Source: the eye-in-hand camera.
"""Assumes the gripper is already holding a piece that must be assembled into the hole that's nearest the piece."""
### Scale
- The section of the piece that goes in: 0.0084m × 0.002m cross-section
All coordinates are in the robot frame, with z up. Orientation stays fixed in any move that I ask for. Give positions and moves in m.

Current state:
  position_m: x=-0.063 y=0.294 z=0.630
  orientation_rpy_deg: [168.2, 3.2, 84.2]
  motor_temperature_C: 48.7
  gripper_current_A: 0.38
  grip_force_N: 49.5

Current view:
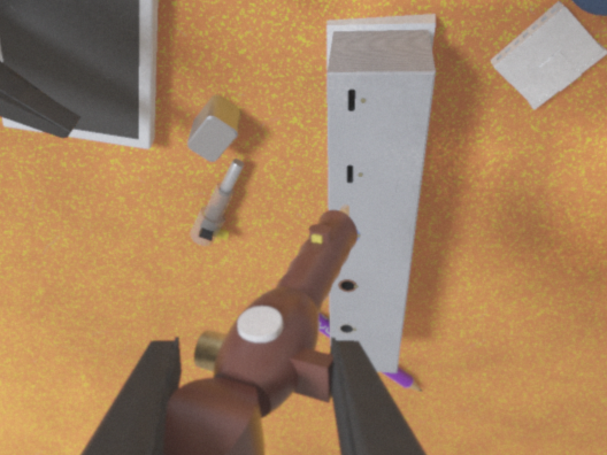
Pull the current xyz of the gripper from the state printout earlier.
x=-0.063 y=0.294 z=0.630
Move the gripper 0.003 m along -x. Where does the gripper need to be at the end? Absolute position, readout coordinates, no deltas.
x=-0.066 y=0.294 z=0.630
